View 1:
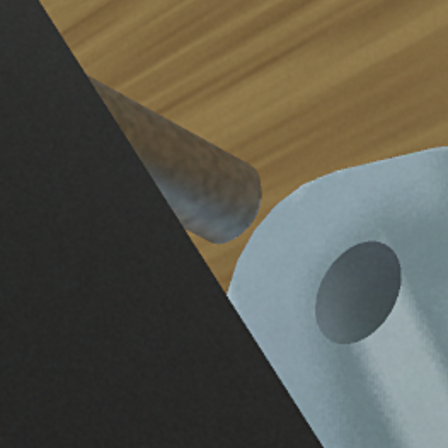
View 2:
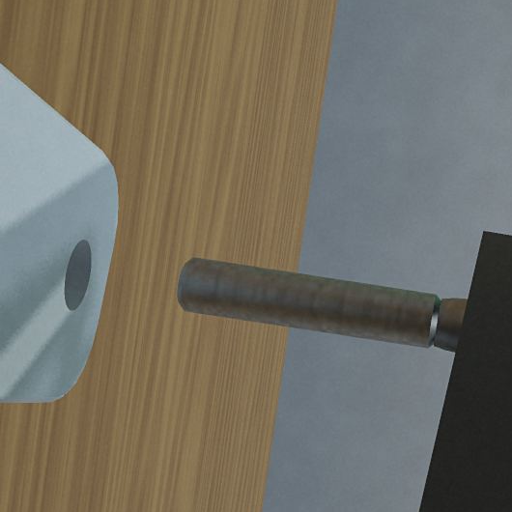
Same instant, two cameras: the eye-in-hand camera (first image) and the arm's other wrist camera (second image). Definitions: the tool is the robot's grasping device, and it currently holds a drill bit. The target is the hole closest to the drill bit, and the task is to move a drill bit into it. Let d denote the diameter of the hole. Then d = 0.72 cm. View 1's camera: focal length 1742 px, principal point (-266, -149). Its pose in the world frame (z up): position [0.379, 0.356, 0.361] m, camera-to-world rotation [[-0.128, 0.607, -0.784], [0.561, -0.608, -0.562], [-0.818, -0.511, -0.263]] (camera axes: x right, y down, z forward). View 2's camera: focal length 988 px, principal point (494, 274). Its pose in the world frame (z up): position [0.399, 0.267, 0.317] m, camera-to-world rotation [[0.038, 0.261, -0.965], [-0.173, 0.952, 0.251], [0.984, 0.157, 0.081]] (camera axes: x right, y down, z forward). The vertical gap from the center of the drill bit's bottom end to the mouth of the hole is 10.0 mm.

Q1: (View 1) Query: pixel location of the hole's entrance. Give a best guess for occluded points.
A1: (357, 292)
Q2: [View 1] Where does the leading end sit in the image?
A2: (235, 206)
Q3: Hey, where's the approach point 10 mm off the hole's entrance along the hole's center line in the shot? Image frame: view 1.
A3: (242, 221)
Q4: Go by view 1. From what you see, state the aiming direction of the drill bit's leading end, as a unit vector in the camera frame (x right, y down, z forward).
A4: [0.84, 0.46, 0.29]
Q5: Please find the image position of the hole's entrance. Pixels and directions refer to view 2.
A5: (78, 275)
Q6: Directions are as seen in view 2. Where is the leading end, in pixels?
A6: (184, 283)
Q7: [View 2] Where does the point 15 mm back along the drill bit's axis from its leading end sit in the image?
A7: (331, 305)
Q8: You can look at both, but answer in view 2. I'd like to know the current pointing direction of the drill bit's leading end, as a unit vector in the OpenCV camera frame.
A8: [-0.99, -0.15, -0.02]
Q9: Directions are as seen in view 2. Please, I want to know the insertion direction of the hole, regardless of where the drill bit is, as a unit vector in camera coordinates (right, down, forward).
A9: [-0.98, -0.16, -0.08]
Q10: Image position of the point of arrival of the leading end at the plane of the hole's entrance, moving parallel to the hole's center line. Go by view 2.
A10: (83, 267)
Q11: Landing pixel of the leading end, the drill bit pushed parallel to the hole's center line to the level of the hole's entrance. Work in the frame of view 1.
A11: (349, 276)
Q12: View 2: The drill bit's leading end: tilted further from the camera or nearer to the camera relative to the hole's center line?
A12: Further
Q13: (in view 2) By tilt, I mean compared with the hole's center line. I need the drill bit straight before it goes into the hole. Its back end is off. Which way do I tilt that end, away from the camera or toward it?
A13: Away from the camera.
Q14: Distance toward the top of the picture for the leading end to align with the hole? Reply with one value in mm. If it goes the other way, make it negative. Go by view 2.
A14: -1
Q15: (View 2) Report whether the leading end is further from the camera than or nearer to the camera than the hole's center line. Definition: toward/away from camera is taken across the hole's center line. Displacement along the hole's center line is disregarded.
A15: Further
